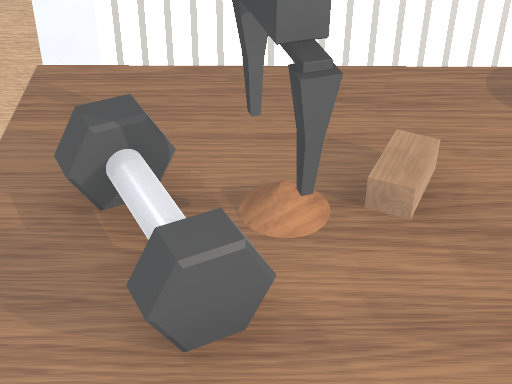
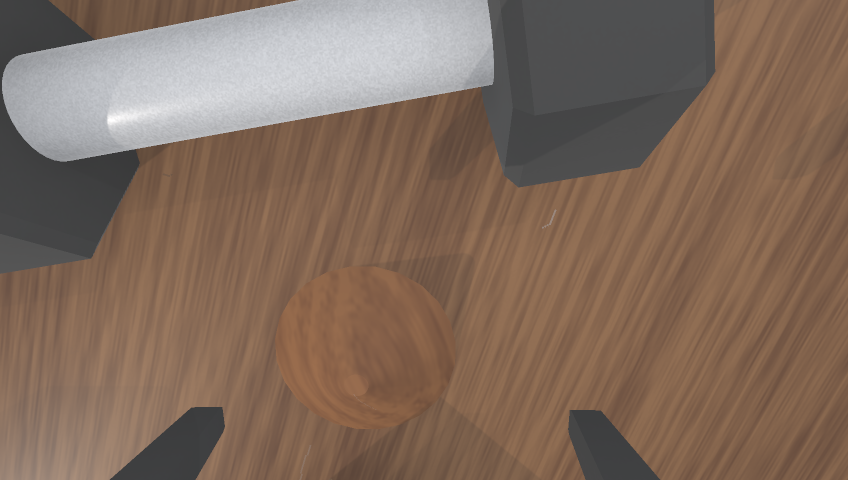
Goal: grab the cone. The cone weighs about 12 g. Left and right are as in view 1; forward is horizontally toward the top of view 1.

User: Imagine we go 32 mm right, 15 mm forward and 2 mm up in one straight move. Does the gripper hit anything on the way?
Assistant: No
